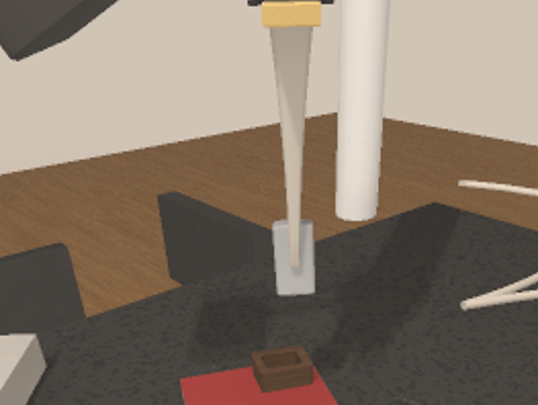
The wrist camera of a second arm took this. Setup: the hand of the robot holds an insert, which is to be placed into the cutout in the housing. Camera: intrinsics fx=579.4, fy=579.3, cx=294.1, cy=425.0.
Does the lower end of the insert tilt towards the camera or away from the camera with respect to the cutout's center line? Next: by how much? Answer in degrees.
7.0° towards

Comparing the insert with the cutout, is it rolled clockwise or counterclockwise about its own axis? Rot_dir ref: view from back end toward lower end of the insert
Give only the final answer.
Clockwise

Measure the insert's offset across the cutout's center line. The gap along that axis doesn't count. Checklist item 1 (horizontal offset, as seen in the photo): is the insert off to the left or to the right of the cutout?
Right

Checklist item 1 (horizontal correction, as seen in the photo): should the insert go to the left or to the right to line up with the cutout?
Left

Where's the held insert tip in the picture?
(296, 291)

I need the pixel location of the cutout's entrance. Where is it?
(281, 359)

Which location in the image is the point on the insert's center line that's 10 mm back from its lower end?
(295, 270)

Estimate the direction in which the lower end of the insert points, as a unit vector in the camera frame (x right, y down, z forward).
[0.06, 0.86, 0.51]

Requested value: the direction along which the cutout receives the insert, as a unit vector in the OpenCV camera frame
[0.02, 0.79, 0.61]

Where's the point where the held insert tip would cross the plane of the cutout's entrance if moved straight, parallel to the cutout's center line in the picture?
(297, 356)

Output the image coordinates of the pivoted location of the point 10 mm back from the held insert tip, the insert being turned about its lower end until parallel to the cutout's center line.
(296, 271)
